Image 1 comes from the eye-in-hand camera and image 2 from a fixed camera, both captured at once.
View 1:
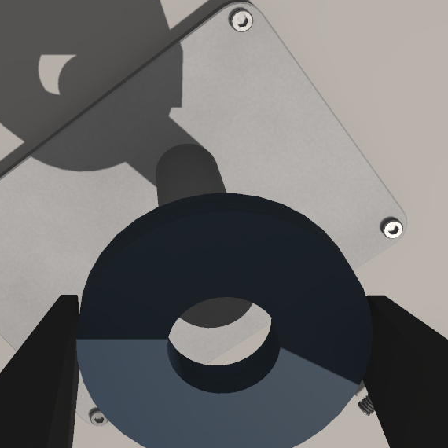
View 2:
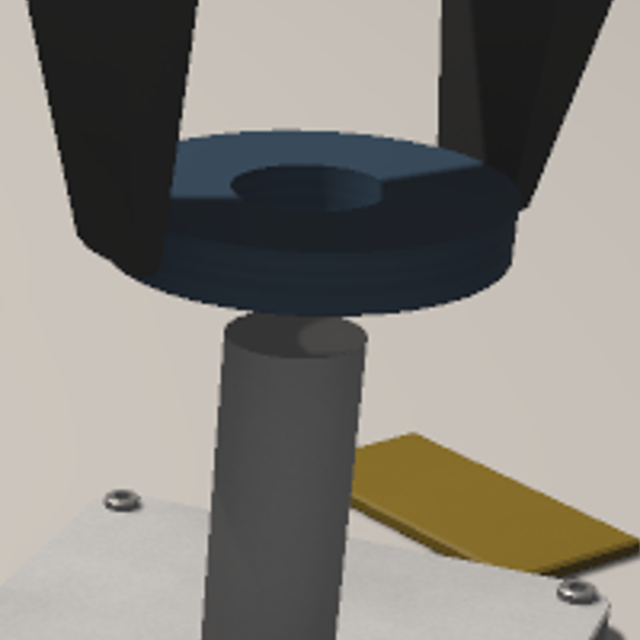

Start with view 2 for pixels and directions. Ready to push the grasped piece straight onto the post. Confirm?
Yes. It's lined up and straight, so guide it straight on.

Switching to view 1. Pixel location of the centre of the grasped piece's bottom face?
(218, 320)

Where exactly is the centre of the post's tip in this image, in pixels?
(211, 288)

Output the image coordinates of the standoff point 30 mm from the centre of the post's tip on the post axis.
(233, 391)

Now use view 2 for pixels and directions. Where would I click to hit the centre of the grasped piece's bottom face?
(303, 248)

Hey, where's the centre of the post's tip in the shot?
(295, 333)

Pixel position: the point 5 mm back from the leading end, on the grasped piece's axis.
(307, 208)

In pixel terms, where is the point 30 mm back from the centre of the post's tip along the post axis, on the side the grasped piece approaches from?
(316, 95)

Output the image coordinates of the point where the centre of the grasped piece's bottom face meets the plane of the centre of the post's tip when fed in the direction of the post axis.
(295, 333)

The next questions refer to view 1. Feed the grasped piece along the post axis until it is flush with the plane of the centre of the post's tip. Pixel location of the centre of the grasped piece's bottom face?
(211, 288)

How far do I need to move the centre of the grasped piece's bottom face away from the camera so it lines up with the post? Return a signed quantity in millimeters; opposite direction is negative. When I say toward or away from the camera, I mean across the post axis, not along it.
0.1

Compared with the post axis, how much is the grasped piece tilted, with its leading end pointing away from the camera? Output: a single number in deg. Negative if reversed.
0
